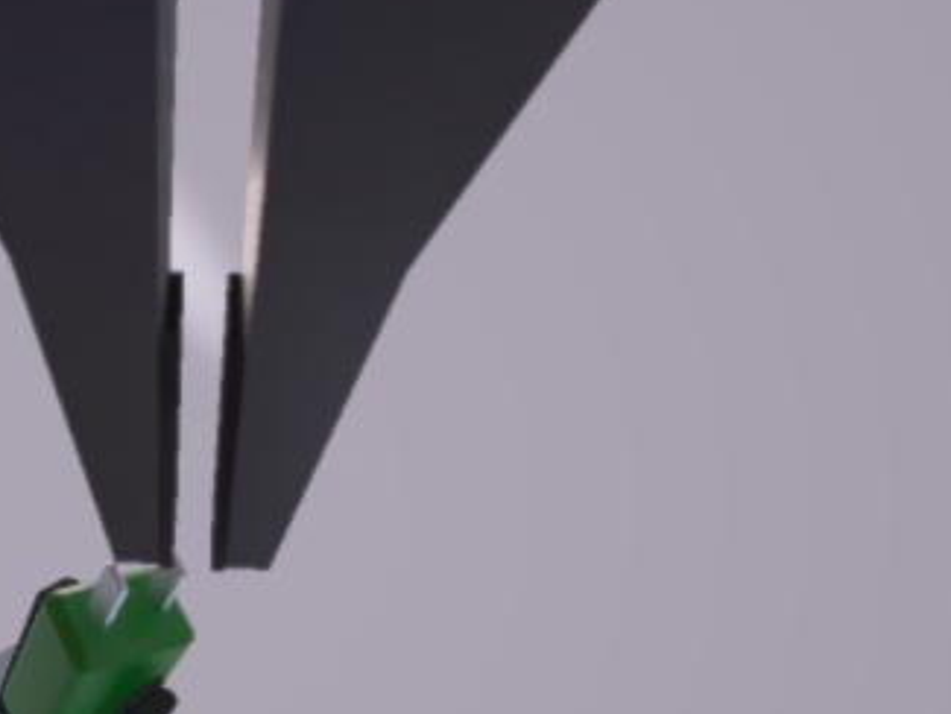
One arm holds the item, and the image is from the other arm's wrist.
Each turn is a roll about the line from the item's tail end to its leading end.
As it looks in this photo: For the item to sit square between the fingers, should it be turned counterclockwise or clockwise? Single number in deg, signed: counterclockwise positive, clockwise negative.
+16

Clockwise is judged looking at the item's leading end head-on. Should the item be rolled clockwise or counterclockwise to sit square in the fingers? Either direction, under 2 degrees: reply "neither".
Counterclockwise
